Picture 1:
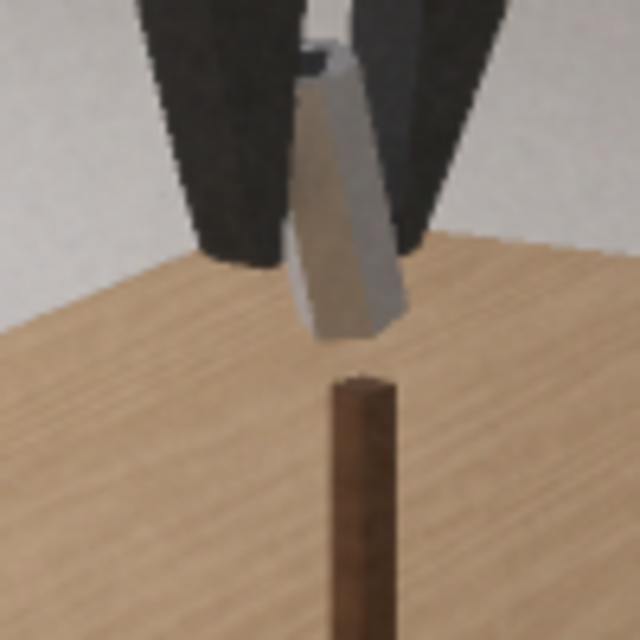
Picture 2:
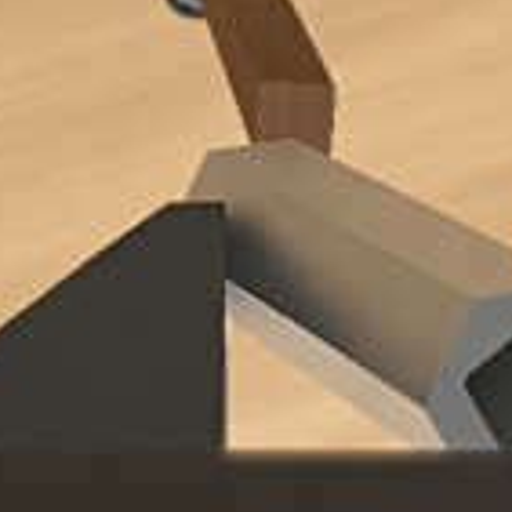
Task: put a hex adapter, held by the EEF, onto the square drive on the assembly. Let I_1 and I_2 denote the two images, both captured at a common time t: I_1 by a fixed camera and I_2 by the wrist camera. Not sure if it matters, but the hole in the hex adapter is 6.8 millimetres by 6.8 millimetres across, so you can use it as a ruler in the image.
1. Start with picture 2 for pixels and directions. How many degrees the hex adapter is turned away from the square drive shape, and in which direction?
34° counterclockwise

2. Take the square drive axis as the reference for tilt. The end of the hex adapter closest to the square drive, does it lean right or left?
It leans left.

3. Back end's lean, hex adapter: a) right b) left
a

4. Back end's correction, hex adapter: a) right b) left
b

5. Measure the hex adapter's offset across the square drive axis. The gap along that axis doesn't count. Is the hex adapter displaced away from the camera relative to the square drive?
Yes

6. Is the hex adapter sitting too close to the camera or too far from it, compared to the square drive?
Too far

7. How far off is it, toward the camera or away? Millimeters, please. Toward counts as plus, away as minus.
-4 mm

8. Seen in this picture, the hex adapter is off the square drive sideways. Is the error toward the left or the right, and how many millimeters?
Toward the left, 6 mm

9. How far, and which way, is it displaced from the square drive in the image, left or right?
6 mm left

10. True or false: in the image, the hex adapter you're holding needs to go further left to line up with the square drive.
False
